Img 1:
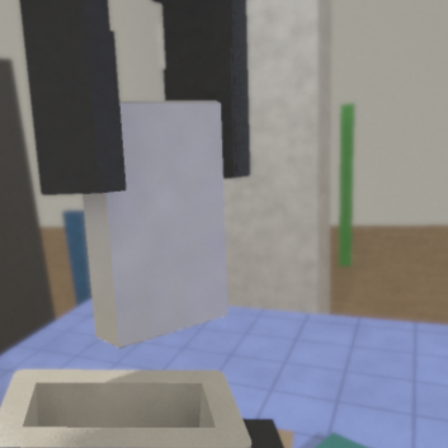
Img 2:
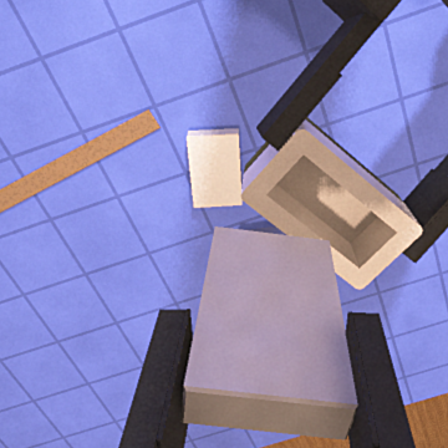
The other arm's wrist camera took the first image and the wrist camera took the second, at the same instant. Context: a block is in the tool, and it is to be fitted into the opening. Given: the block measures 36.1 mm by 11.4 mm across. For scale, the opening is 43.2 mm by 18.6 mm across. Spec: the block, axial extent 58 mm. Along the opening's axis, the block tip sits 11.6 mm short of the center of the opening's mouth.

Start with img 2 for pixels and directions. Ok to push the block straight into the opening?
Not yet. Swing the block's rear end 2 deg right and 8 deg closer to the camera, pivoting on its tip. Twist it 33 deg clockwise, as seen from its rear end. Shift the block 22 mm right. Then push it straight in.
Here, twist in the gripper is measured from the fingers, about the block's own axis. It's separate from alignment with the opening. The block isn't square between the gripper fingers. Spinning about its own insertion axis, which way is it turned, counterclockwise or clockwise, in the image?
clockwise
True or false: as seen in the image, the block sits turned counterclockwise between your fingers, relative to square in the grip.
False
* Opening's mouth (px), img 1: (118, 403)
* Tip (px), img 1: (163, 327)
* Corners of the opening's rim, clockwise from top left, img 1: (35, 382), (202, 383), (215, 428), (22, 427)
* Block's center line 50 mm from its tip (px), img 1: (151, 136)
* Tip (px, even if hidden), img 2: (269, 246)
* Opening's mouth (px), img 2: (332, 214)
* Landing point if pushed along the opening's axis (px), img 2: (269, 230)
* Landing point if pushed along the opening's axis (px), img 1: (162, 365)
